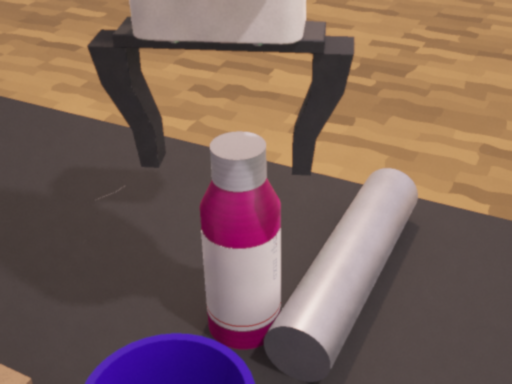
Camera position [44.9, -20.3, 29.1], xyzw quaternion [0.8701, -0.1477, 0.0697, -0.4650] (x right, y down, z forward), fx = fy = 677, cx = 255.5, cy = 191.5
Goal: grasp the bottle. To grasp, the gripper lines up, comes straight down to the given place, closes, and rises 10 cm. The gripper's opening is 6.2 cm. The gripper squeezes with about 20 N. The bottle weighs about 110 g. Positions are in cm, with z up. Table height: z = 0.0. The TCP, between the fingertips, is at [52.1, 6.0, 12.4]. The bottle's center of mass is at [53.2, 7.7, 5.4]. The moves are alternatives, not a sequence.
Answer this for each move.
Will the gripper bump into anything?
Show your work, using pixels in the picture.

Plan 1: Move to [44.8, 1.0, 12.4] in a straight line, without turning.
Path of the gripper's tip: [227, 163] to [83, 261]
Height above the table: 12.4 cm to 12.4 cm
Nothing is in the way.
Answer: No

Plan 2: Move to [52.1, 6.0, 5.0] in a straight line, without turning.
Path of the gripper's tip: [227, 163] to [232, 282]
Height above the table: 12.4 cm to 5.0 cm
After 6.4 cm, the body of the gripper hits the bottle at [216, 156].
Answer: Yes

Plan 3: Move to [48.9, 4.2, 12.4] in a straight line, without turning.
Path of the gripper's tip: [227, 163] to [170, 196]
Height above the table: 12.4 cm to 12.4 cm
Nothing is in the way.
Answer: No

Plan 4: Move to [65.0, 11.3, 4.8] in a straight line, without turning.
Path of the gripper's tip: [227, 163] to [399, 187]
Height above the table: 12.4 cm to 4.8 cm
After 3.3 cm, a finger hits the bottle at [211, 167].
Answer: Yes

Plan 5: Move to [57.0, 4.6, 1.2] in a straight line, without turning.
Path of the gripper's tip: [227, 163] to [325, 328]
Height above the table: 12.4 cm to 1.2 cm
After 4.0 cm, a finger hits the bottle at [204, 212].
Answer: Yes
